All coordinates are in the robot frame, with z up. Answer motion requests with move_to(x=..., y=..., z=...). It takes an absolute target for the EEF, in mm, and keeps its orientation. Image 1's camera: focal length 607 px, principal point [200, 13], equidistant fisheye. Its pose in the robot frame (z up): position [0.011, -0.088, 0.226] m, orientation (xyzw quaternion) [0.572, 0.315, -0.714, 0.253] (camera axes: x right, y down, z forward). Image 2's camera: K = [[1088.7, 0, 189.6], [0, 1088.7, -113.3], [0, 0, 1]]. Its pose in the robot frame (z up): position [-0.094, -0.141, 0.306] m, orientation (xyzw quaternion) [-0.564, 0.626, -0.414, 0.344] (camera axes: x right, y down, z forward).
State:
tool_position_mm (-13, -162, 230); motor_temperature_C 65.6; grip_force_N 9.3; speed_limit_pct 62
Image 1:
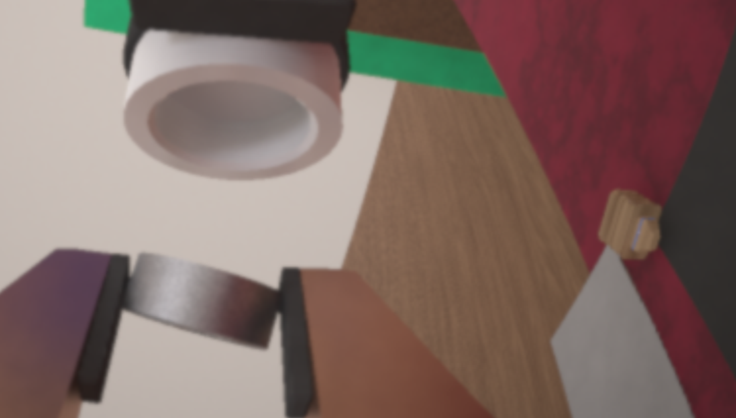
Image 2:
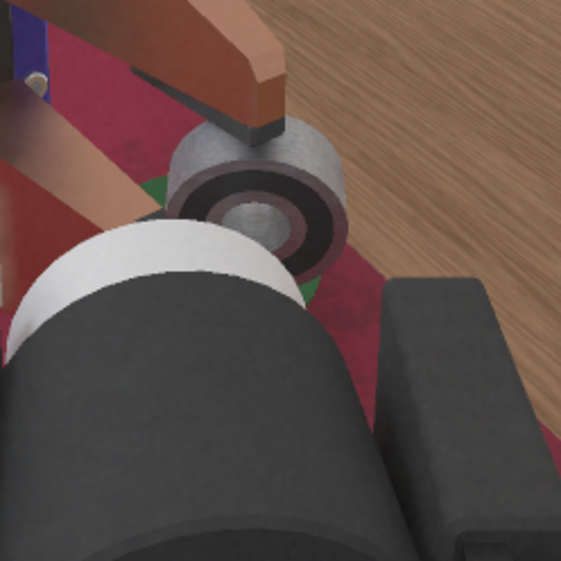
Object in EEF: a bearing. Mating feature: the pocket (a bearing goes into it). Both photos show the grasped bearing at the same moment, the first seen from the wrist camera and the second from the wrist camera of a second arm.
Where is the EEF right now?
(-13, -162, 230)
